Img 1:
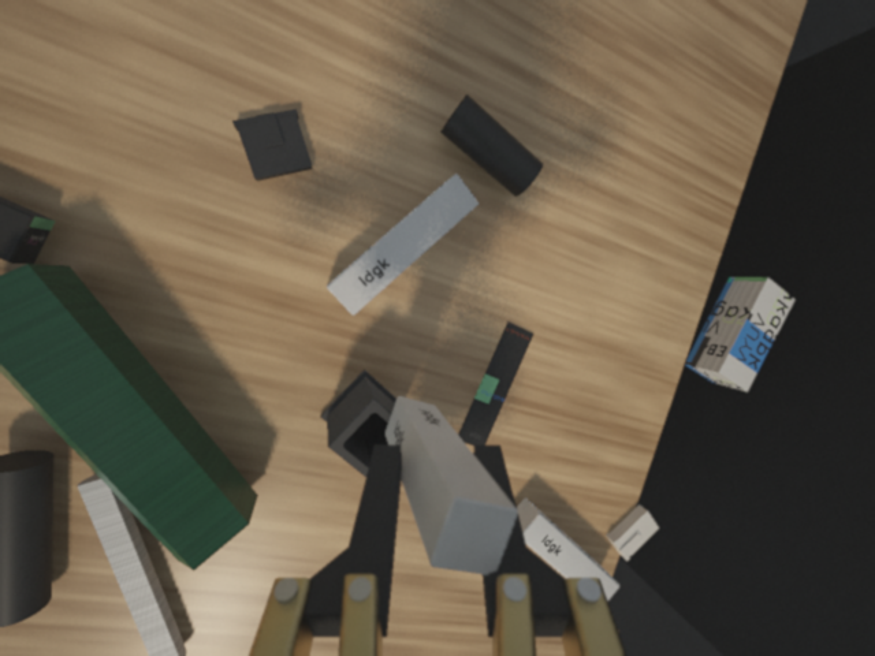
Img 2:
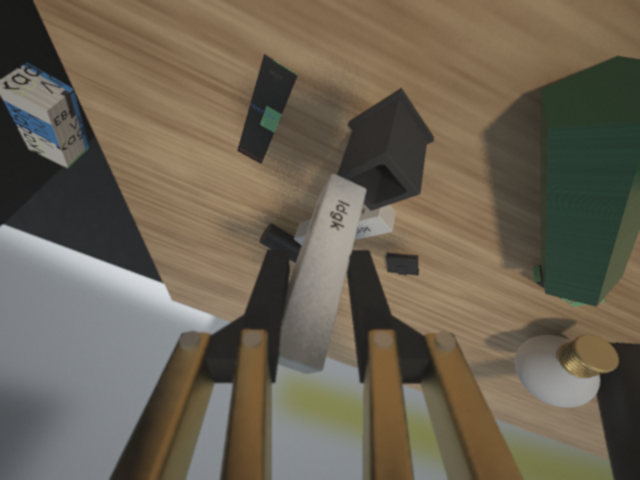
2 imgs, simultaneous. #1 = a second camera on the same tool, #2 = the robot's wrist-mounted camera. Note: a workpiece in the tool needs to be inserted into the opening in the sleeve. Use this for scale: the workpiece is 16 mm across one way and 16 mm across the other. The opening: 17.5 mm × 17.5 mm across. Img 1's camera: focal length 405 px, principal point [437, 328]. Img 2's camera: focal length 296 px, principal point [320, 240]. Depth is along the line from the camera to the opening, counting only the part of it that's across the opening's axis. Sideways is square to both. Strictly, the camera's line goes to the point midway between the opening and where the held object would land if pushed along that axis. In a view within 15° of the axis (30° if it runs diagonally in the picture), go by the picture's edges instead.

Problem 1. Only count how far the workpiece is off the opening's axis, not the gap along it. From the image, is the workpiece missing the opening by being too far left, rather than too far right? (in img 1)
No
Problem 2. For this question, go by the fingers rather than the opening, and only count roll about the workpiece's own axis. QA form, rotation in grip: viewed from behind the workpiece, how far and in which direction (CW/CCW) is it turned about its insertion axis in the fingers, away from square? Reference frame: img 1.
20° CW
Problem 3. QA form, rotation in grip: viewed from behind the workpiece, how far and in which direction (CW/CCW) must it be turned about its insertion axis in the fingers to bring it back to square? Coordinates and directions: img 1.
20° CCW
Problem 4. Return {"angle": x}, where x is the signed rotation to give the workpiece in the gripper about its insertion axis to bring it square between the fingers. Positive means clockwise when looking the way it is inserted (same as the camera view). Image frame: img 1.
{"angle": -20}
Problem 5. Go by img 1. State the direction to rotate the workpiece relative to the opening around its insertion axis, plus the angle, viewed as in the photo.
clockwise, 26°
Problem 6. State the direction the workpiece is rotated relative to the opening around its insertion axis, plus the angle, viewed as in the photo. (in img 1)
counterclockwise, 26°
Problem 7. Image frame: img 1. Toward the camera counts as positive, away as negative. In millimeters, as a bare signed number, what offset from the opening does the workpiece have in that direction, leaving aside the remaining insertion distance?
1.9
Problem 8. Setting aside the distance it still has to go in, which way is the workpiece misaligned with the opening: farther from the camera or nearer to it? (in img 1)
Nearer
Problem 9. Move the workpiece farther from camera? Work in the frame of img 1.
Yes
